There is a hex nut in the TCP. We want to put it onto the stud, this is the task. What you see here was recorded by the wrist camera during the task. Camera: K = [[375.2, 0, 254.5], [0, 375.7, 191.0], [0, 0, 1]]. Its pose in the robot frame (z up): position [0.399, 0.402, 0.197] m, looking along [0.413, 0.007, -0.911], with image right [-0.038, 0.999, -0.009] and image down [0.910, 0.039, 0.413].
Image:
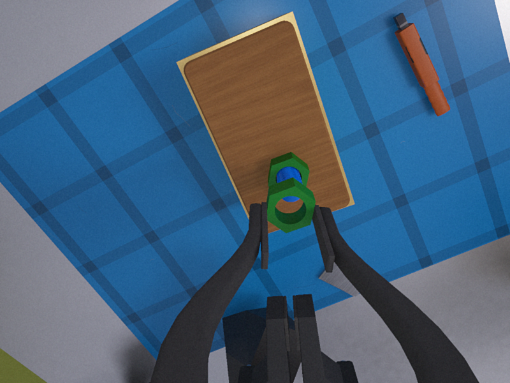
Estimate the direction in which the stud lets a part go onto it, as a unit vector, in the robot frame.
[0.00, 0.00, -1.00]
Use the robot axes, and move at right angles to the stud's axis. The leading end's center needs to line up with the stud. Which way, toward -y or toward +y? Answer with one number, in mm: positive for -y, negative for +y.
-1.6
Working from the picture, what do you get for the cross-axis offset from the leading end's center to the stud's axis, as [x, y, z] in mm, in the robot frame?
[0.2, 1.6, 0.0]
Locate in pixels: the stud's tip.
[291, 191]
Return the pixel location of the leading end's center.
[288, 200]
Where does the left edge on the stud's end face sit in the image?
[278, 193]
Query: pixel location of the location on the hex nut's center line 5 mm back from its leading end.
[289, 206]
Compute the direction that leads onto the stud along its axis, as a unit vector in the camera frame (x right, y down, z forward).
[0.01, -0.41, 0.91]
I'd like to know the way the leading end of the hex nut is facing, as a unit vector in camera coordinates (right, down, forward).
[0.00, -0.41, 0.91]
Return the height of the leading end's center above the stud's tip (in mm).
8.3 mm
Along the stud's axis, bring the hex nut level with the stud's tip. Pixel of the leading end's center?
[287, 190]
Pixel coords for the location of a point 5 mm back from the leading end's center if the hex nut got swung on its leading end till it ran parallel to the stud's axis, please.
[289, 206]
